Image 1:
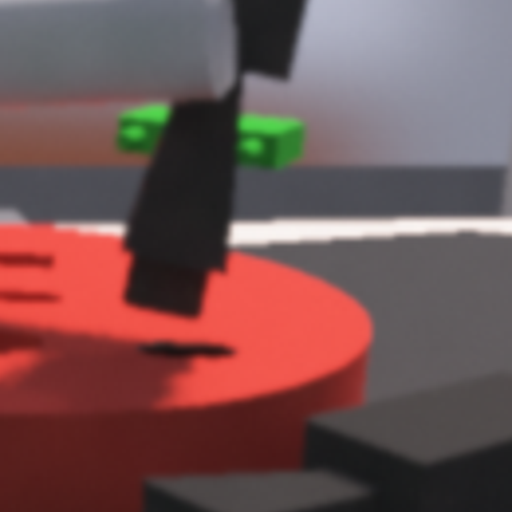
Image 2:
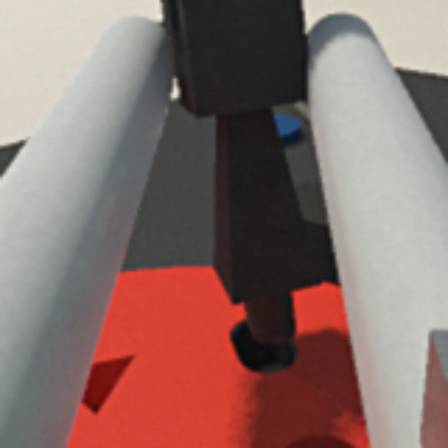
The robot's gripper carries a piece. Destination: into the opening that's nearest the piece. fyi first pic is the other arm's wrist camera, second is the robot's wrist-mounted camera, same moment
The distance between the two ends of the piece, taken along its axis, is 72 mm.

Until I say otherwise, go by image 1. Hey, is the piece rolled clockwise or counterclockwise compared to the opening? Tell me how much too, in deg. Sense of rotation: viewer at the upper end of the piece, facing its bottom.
Clockwise, 1 degree

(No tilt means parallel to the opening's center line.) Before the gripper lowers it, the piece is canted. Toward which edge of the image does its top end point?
Right

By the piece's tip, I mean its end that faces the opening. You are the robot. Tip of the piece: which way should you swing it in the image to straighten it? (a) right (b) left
a

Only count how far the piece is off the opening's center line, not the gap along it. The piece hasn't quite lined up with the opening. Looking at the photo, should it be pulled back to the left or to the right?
It should be pulled back to the right.

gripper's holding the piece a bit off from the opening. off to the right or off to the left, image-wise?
to the left

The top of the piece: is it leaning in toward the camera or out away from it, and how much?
Out away from the camera, 3 degrees

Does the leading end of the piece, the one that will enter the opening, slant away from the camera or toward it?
toward

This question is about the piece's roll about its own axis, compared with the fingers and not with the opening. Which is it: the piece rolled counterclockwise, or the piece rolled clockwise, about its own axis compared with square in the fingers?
Counterclockwise

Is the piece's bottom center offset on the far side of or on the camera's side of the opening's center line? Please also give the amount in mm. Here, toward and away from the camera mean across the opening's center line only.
Camera's side, 0.6 mm

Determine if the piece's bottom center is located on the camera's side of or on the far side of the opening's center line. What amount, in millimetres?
Camera's side, 0.6 mm

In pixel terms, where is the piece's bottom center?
x=160, y=310

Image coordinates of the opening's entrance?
x=187, y=349

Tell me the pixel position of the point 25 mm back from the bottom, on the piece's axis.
x=201, y=130

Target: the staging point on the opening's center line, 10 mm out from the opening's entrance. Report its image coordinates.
x=192, y=278

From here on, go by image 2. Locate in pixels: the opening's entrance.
x=262, y=342

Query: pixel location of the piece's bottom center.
x=271, y=326

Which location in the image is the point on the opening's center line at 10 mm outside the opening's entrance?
x=259, y=285

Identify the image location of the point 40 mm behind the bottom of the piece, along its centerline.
x=237, y=61

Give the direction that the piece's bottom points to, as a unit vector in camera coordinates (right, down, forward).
[0.13, 0.99, 0.07]

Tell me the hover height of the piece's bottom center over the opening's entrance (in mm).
5.4 mm

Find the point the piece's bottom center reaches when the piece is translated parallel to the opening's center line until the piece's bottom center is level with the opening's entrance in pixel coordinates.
x=272, y=358

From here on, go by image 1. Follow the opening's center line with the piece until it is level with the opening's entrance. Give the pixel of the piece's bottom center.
x=158, y=348
